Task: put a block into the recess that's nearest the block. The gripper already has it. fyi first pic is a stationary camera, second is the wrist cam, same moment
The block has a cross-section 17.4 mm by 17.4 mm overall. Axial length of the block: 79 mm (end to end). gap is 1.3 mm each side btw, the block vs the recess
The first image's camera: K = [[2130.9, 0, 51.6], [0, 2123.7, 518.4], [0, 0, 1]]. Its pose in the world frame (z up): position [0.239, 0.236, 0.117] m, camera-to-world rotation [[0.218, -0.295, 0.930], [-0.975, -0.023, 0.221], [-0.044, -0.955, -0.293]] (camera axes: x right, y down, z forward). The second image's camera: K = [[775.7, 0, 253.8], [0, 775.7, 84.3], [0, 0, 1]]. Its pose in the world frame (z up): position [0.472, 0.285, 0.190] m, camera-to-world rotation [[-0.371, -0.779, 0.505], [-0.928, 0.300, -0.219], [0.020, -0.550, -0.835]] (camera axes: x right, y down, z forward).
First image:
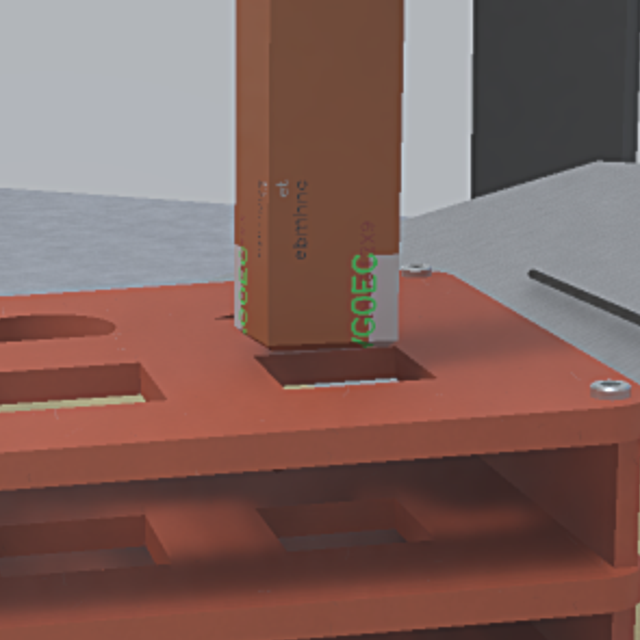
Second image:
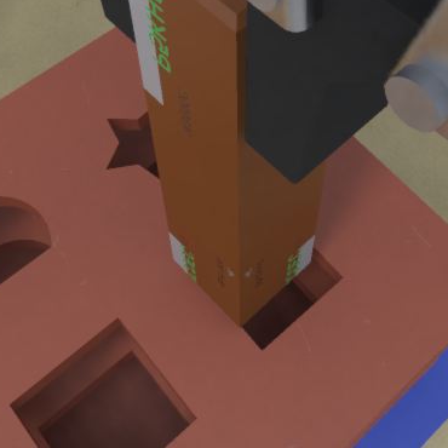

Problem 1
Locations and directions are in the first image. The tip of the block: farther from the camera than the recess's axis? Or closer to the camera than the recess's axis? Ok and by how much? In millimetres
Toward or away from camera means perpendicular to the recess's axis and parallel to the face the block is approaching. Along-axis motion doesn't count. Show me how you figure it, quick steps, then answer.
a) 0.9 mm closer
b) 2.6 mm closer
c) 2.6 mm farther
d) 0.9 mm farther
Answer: The first image: bottom at x=313, y=340, recess at x=342, y=367
The second image: bottom at x=241, y=262, recess at x=266, y=272
Let g be the gap along the axis, d the offset away from the first image's camera, and s the offset to the right in the first image
s ≈ -3.8 mm
In the first image it looks 3.7 mm out along the axis: 0.97 g + 0.23 d = 3.7
In the second image it looks 1.2 mm out along the axis: 0.34 g + 0.79 d + 0.51 s = 1.2
Solving: g = 3.2 mm, d = 2.6 mm
=> c
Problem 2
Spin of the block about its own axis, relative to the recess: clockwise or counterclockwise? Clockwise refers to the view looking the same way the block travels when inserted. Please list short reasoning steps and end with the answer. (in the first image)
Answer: Across its bottom, its midline runs from x=257, y=342 to x=369, y=337
Matched to the recess, that would run from x=257, y=342 to x=370, y=337
So it's rolled about 2° counterclockwise
=> Counterclockwise
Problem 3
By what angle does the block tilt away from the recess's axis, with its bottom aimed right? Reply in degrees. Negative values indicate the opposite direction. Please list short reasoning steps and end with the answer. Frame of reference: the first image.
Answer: Bottom at x=313, y=340
30 mm back along its center line: x=316, y=112
If it were straight, that would be at x=312, y=113
The difference has a component of 4.5 px right
At about 7.76 px/mm, that's 4.5 / 7.76 = 0.6 mm
Its tail end leans asin(0.6 / 30) = 1° that way, so its bottom points left
=> -1
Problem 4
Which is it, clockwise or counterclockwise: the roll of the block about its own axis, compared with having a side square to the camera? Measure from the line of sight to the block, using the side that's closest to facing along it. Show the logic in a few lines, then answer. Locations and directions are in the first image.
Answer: Across its bottom, its midline runs from x=257, y=342 to x=369, y=337
Square to the camera, that would run from x=255, y=339 to x=372, y=340
So it's rolled about 16° counterclockwise
=> Counterclockwise
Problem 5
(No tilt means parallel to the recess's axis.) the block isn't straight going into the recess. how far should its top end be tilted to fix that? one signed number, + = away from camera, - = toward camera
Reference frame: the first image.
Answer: -3°
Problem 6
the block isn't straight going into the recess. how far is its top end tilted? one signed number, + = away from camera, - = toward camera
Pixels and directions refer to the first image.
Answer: +3°
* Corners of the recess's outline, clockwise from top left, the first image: x=252, y=356, x=395, y=346, x=438, y=378, x=285, y=389
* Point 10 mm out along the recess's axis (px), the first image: x=342, y=293
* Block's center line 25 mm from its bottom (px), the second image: x=241, y=196
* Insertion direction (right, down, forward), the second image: [-0.02, 0.55, 0.83]
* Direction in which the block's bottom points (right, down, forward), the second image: [-0.01, 0.60, 0.80]
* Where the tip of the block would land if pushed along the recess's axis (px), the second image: x=241, y=269
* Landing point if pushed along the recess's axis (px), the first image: x=314, y=363
